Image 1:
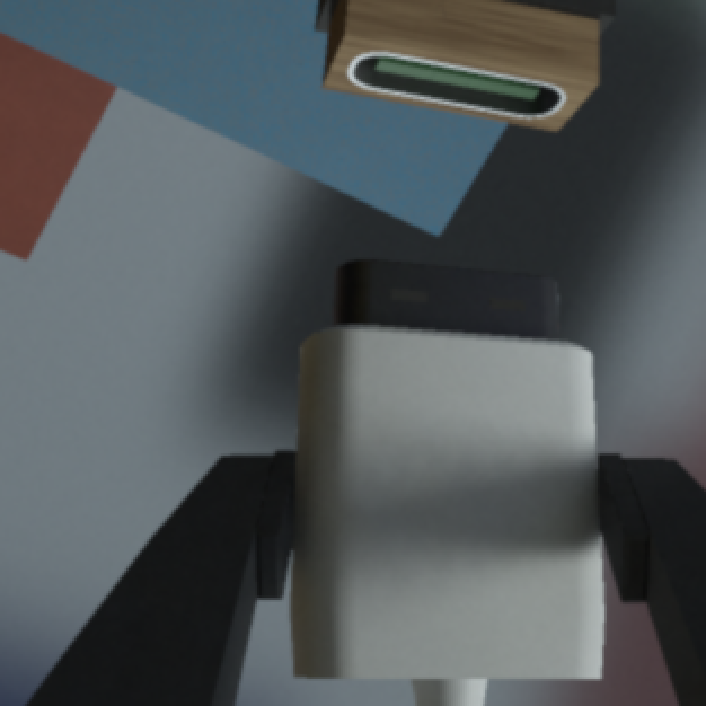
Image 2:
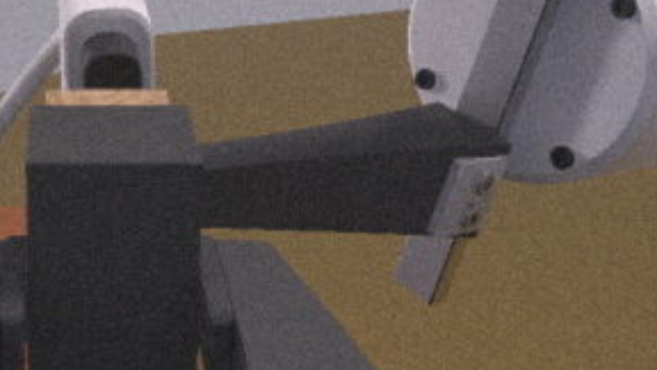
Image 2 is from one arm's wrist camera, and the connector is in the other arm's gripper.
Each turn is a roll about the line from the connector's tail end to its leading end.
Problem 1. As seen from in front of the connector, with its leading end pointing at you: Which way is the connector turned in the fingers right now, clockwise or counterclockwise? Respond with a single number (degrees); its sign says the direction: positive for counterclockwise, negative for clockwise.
+16.7
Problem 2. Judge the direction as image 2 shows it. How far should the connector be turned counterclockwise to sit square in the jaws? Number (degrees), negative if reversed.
-16.7
